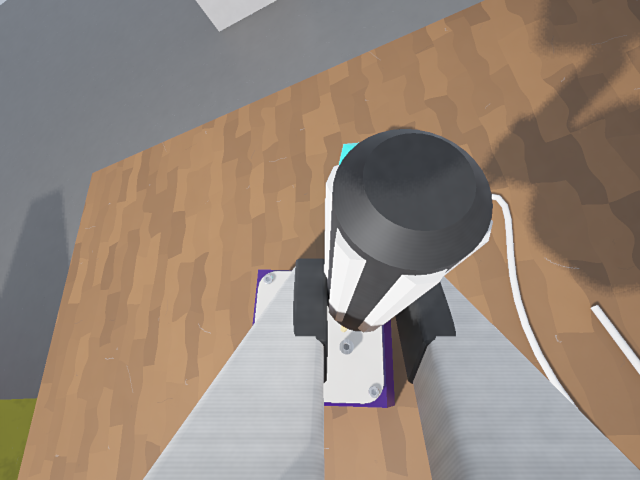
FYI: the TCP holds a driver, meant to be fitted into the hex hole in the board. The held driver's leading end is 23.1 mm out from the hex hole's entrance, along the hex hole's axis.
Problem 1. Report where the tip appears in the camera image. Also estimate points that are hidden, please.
(343, 329)
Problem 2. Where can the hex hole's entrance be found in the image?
(346, 346)
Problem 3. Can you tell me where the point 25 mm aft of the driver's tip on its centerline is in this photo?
(347, 322)
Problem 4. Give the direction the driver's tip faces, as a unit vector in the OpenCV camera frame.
[0.01, 0.36, 0.93]
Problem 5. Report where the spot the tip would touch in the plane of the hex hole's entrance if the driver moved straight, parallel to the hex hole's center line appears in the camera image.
(340, 334)
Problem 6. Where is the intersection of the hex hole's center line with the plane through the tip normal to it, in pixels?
(350, 342)
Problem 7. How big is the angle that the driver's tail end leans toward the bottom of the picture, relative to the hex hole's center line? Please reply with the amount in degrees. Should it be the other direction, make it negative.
+1
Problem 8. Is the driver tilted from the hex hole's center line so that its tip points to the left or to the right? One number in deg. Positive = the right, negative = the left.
0
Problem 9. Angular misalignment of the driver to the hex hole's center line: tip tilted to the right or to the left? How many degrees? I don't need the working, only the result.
0°
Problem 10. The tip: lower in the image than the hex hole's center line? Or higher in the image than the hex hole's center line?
Higher
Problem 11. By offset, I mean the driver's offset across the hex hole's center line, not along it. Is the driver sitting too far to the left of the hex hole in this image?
Yes
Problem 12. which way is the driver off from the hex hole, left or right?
left
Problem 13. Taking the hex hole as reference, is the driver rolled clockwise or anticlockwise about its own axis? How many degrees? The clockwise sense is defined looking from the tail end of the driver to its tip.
Unclear from this view: somewhere between 15° clockwise and 22° anticlockwise. I'd look again from closer, or from another side.
